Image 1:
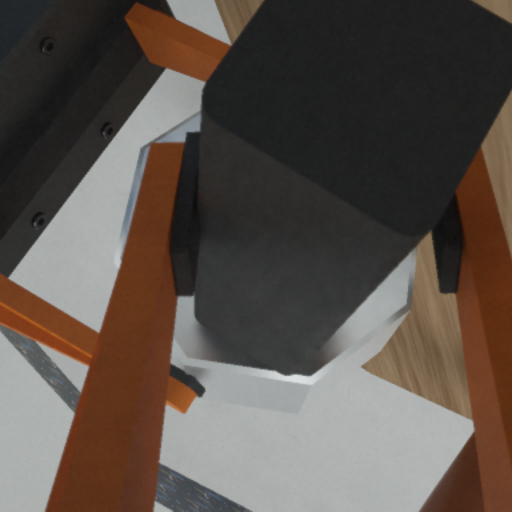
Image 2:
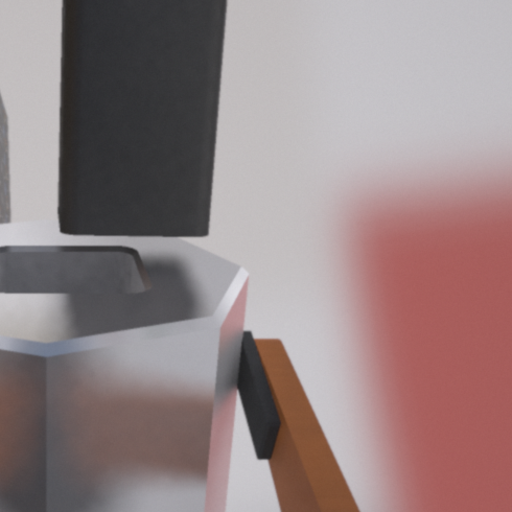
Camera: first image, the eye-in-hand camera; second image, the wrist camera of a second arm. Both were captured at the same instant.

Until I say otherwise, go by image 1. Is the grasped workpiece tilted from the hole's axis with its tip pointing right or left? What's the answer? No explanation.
left
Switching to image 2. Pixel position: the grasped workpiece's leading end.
(128, 222)
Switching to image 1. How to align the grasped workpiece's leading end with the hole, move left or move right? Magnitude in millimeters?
left, 2 mm
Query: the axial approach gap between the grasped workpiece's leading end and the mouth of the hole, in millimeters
6 mm
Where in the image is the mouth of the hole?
(264, 235)
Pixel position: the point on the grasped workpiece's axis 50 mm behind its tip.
(296, 241)
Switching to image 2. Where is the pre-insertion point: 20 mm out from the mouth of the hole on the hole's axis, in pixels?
(66, 154)
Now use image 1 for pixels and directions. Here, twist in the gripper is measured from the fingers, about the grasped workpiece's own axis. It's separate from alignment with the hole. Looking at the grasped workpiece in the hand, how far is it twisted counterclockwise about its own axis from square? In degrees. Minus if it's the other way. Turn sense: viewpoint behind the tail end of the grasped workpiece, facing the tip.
-31
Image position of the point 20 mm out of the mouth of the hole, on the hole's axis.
(266, 208)
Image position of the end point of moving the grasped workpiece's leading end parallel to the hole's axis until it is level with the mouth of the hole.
(271, 302)
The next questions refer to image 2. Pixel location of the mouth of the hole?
(65, 267)
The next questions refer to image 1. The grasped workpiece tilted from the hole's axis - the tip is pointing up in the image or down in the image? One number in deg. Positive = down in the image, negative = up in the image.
-3
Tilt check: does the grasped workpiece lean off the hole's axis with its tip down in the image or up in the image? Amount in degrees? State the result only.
up, 3 deg
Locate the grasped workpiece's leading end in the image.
(272, 296)
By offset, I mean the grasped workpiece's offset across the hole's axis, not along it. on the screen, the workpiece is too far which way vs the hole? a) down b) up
a
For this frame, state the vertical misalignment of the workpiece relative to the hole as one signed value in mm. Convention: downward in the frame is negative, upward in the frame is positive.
-15 mm
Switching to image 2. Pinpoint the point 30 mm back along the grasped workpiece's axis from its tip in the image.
(136, 55)
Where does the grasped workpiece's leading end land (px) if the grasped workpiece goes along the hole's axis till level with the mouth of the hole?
(126, 252)
